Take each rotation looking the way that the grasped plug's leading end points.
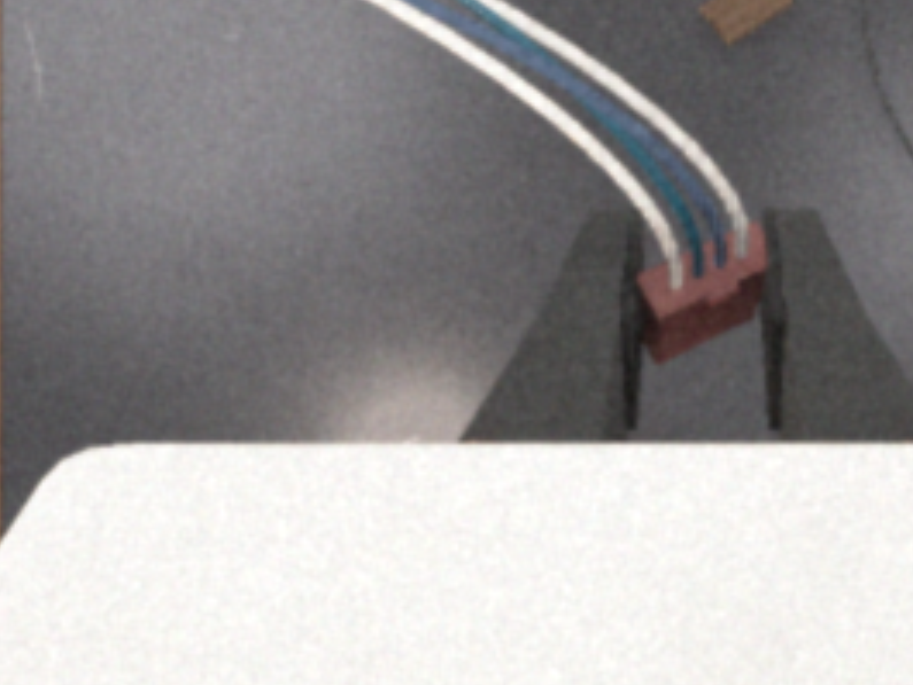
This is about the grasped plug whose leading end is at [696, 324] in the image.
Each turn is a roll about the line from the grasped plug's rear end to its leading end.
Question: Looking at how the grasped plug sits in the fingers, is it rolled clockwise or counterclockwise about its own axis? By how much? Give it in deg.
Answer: counterclockwise, 29°
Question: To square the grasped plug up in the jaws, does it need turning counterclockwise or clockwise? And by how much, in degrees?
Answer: clockwise, 29°
